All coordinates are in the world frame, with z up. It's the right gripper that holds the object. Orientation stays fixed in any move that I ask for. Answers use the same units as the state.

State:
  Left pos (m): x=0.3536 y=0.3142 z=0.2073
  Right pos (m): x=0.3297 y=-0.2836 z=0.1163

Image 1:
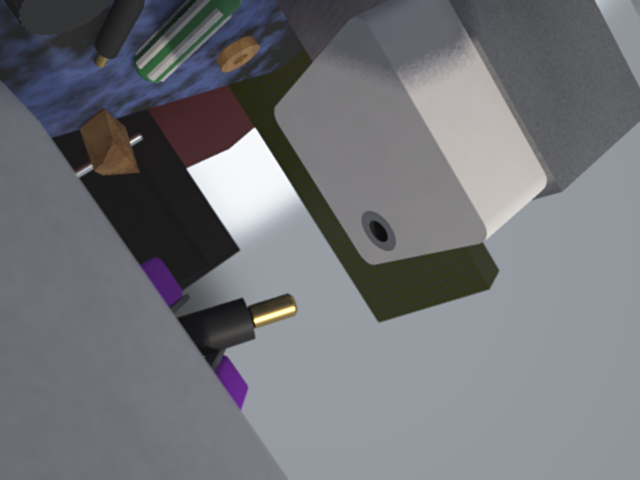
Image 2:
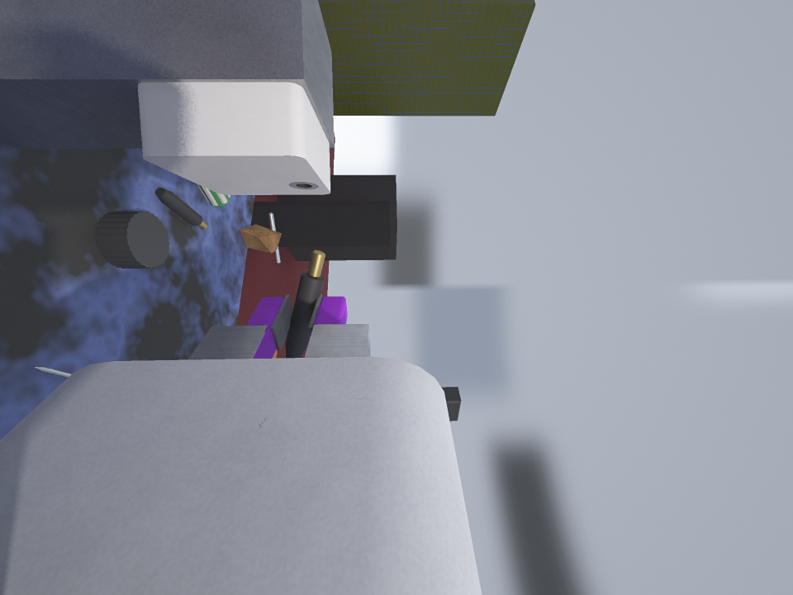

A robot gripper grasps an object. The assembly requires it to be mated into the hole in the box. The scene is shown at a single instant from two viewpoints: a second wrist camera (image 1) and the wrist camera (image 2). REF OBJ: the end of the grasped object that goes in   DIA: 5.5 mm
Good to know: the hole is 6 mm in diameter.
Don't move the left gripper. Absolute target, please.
x=0.3536 y=0.3142 z=0.2073
